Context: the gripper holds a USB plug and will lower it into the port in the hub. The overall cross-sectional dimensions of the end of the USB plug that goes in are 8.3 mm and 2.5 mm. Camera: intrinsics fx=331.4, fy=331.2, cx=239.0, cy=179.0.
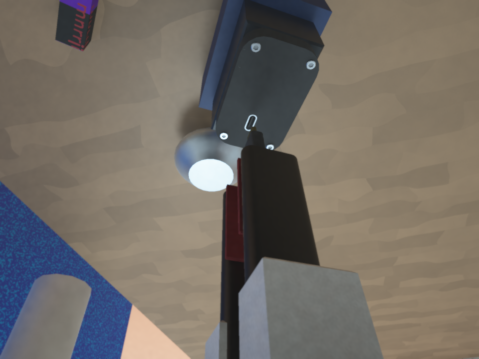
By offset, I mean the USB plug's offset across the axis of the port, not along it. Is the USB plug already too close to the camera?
Yes
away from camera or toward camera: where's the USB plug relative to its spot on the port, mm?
toward camera, 1.6 mm
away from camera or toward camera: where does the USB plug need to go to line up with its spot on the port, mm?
away from camera, 1.6 mm
